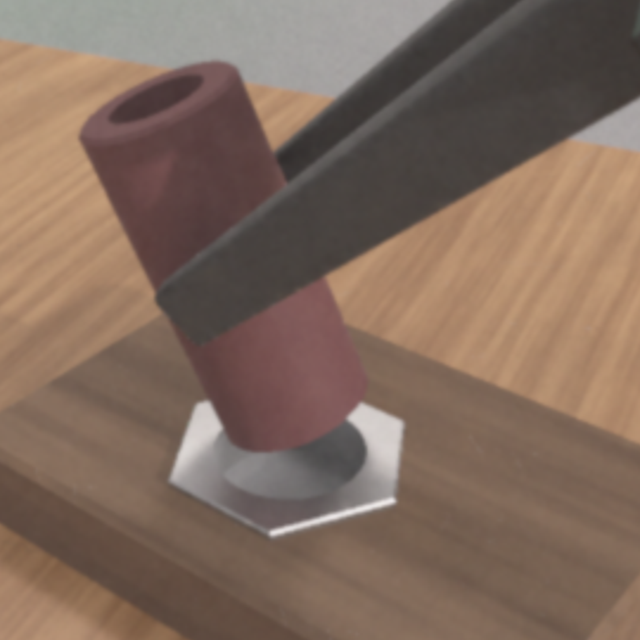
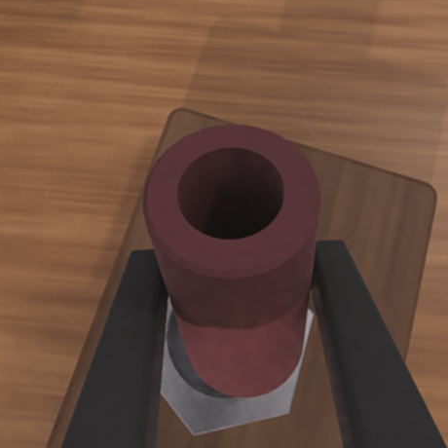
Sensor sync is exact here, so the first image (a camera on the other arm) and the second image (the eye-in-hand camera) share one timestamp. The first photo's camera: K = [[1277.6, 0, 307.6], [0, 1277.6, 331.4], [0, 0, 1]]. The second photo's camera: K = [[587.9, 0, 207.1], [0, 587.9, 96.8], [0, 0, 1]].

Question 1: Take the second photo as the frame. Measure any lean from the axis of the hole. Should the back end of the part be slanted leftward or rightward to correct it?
It should be slanted rightward.

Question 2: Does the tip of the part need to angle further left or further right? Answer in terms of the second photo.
Further left

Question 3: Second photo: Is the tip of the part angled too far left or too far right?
Too far right

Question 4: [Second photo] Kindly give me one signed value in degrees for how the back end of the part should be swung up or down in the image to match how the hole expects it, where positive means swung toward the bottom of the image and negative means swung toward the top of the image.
+21.1°

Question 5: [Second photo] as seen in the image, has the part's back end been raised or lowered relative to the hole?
it's been raised.

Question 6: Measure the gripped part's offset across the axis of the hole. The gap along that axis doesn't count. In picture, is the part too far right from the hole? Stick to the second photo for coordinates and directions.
Yes

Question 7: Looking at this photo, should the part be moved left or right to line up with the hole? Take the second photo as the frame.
It should be moved left.
